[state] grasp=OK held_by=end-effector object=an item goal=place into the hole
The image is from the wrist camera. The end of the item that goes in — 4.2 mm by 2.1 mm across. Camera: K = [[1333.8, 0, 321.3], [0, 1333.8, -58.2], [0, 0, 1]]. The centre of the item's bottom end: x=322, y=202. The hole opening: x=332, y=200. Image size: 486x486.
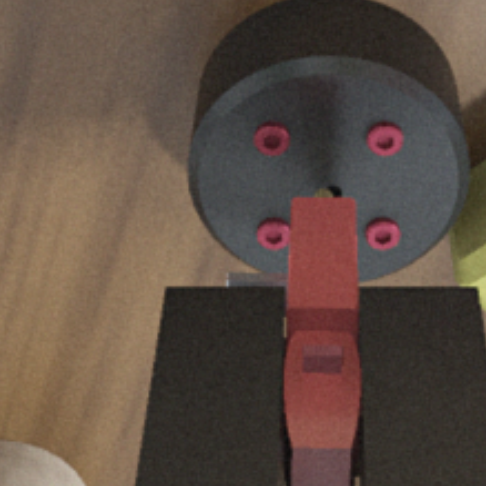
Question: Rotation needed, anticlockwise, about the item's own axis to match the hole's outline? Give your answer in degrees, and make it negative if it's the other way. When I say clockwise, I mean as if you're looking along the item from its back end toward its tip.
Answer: 1
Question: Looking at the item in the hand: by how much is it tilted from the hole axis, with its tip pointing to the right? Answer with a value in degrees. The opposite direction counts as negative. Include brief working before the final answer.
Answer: Tip at x=322, y=202
30 mm back along its center line: x=321, y=368
If it were straight, that would be at x=323, y=383
The difference has a component of 1.3 px to the left
At about 9.67 px/mm, that's 1.3 / 9.67 = 0.1 mm
Its back end leans asin(0.1 / 30) = 0° that way
Final answer: 0
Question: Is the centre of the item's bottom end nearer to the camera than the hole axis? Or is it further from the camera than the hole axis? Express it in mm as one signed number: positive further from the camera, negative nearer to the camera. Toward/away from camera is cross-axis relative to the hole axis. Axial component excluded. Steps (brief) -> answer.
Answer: Tip at x=322, y=202, hole at x=332, y=200
Gap along the axis ≈ 2.3 mm
Pushed straight in, it lands at x=322, y=191
Its miss has a component of 9.0 px nearer to the camera
Scale that way ≈ 6.43 px/mm
Offset = 9.0 / 6.43 = 1.4 mm
Final answer: -1.4
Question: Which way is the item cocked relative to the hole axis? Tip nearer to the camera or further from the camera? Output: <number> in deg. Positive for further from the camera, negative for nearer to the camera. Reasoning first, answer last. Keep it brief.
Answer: If it were straight, the item would be seen about 38° from end-on
It's seen about 34° from end-on
Its back end leans 38 - 34 = 4° nearer to the camera, so its tip points further from the camera
Final answer: 4
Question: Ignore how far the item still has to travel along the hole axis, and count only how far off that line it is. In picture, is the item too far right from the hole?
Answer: No
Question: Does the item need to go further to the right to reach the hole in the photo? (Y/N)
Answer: Y
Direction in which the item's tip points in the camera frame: [0.00, -0.39, 0.92]
